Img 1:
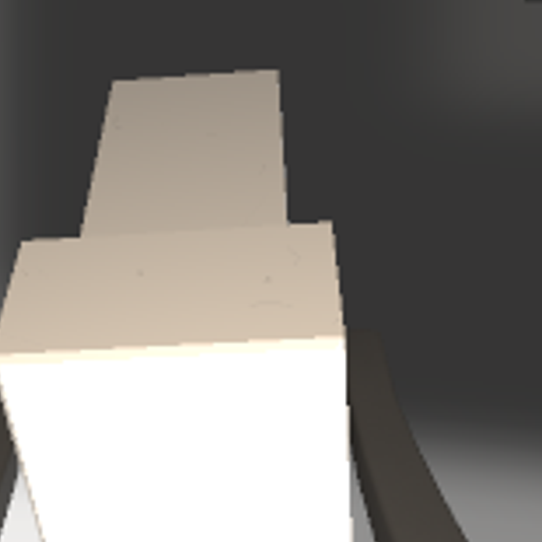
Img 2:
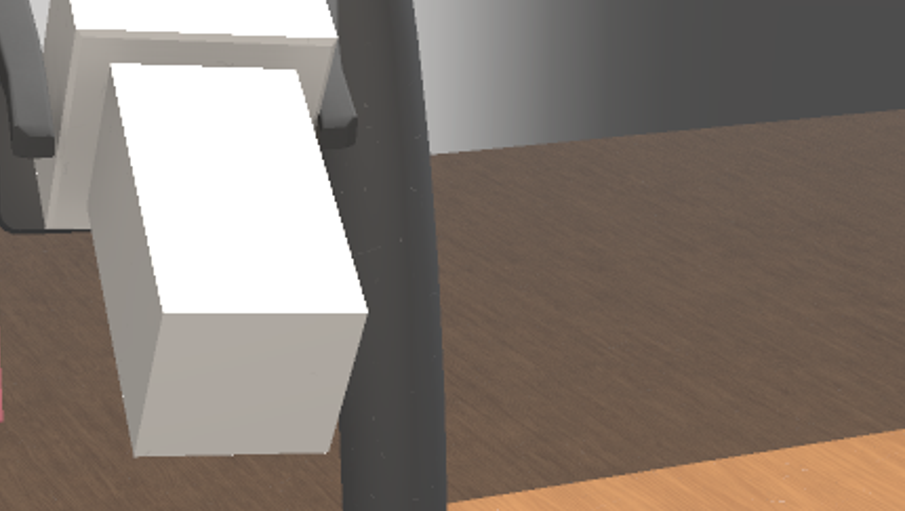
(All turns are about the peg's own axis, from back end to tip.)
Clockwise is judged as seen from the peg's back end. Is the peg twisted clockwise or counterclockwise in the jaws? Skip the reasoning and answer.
Counterclockwise
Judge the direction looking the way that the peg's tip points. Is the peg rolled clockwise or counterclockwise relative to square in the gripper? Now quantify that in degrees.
Counterclockwise, 6°
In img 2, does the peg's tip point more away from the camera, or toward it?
Toward
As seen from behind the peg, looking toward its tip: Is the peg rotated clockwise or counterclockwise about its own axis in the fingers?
Counterclockwise
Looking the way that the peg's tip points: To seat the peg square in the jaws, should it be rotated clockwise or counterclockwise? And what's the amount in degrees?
Clockwise, 6°
